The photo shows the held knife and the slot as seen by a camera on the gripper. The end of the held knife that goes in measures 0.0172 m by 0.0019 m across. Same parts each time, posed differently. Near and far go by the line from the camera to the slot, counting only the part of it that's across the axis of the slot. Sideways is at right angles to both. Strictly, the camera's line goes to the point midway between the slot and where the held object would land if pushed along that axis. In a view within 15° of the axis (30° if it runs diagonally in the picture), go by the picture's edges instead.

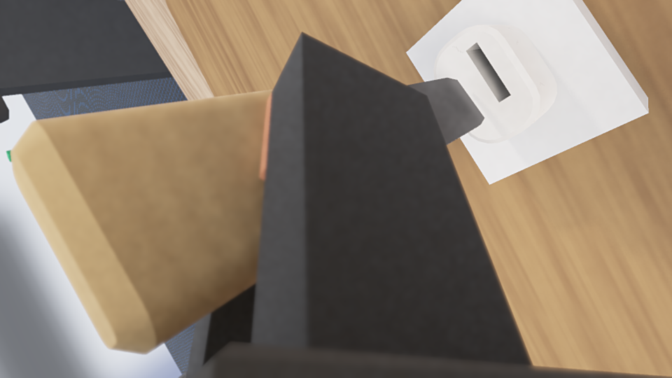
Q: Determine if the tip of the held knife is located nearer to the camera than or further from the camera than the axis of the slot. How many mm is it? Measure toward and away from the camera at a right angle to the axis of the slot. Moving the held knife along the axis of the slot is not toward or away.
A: 5.9 mm further

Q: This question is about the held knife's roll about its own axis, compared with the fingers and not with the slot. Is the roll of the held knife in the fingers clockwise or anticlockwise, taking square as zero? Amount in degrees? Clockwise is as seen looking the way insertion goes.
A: 8 degrees clockwise

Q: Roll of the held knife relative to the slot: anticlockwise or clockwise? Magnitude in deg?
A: 3 degrees anticlockwise
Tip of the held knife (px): (469, 99)
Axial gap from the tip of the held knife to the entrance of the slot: 4.5 mm

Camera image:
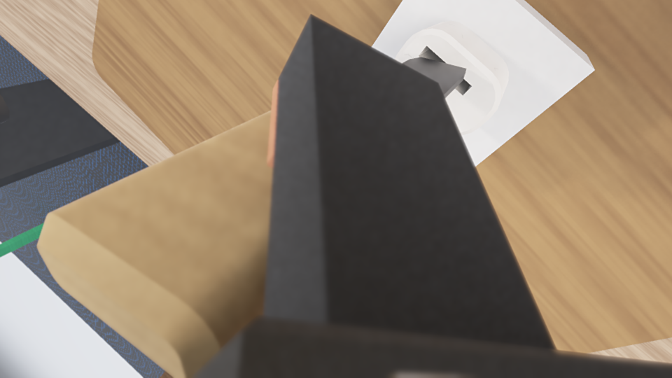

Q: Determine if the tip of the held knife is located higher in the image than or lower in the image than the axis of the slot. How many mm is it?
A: 2.2 mm higher

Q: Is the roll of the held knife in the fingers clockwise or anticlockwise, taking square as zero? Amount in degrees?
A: 26 degrees anticlockwise

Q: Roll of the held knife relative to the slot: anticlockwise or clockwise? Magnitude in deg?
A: 26 degrees anticlockwise
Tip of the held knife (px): (442, 64)
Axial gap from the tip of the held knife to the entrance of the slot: 1.1 mm

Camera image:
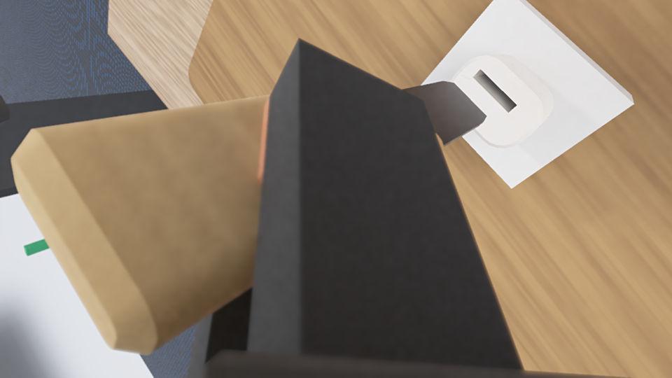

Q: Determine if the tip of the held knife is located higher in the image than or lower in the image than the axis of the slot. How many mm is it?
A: 0.0 mm

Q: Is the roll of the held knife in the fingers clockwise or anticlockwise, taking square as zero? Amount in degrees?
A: 0 degrees

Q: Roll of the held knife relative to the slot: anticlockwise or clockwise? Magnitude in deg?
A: 0 degrees
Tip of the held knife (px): (469, 100)

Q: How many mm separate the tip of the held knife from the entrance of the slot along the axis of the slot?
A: Can't tell exactly when looking along the axis: about 27 to 42 mm. A side view would help.

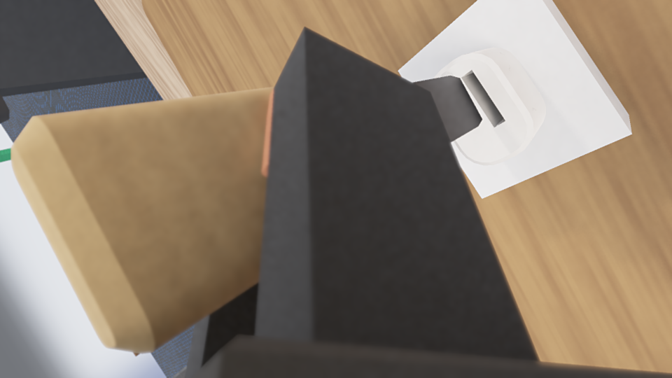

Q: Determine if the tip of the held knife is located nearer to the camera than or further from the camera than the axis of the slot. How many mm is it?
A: 2.1 mm further

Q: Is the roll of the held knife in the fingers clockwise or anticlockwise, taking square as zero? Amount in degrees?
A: 15 degrees clockwise

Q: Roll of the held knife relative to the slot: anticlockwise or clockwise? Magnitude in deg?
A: 3 degrees clockwise
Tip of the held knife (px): (470, 99)
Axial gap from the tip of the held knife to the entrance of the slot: 4.0 mm

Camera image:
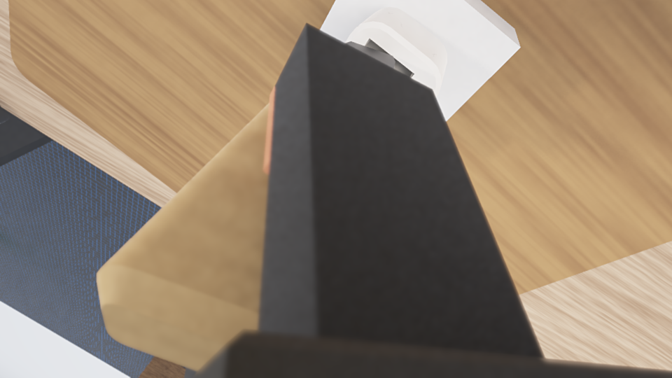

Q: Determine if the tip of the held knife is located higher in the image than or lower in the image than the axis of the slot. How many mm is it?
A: 3.8 mm higher

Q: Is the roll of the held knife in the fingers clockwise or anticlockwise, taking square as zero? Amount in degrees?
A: 16 degrees anticlockwise

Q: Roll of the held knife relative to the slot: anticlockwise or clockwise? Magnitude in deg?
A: 17 degrees anticlockwise
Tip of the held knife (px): (371, 49)
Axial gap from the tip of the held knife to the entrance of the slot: 2.5 mm

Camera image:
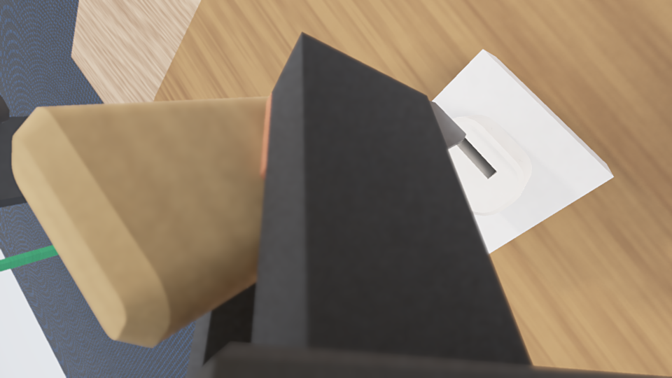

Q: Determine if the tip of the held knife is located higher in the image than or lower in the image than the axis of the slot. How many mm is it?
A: 12.6 mm higher

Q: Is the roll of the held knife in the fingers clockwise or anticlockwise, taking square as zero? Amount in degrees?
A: 1 degree anticlockwise

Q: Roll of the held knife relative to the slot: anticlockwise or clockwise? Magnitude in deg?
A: 1 degree anticlockwise
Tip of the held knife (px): (449, 119)

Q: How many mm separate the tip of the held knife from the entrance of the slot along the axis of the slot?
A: Can't tell exactly when looking along the axis: about 7 to 22 mm. A side view would help.

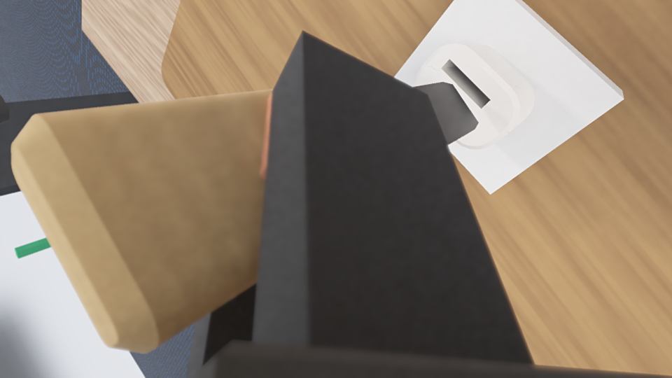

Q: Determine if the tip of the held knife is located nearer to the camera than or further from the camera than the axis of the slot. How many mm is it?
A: 0.5 mm nearer

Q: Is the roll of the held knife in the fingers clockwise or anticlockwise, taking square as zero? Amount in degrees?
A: 10 degrees clockwise

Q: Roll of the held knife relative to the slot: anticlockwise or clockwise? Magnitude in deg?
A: 10 degrees clockwise
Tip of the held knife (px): (464, 104)
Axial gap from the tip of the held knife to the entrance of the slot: 6.7 mm

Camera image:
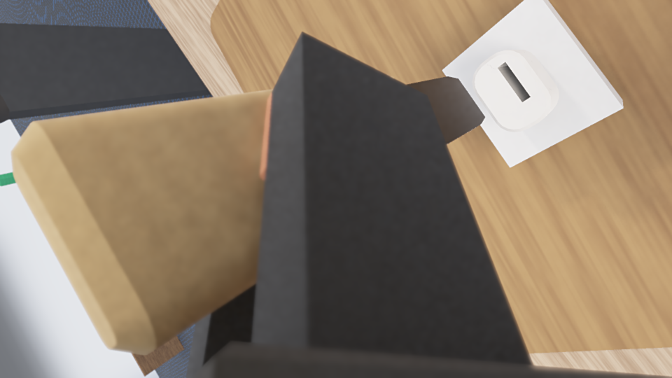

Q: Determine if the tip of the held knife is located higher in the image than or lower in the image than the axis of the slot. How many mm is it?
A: 0.0 mm

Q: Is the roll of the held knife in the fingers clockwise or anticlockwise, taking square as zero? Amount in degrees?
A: 9 degrees clockwise

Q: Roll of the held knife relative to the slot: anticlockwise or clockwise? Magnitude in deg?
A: 0 degrees
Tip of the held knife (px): (470, 98)

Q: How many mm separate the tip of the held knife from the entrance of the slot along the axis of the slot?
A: Can't tell exactly when looking along the axis: about 59 to 78 mm. A side view would help.
